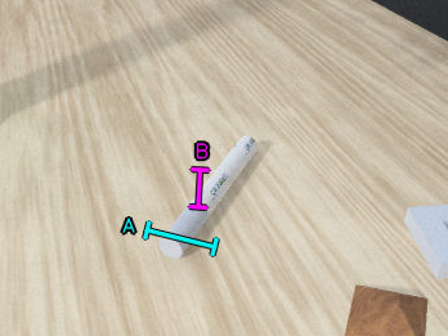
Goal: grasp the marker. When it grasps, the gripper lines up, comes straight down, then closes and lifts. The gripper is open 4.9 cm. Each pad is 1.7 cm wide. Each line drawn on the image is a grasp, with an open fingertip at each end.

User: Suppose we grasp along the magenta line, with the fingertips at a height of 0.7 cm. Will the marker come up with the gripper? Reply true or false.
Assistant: false
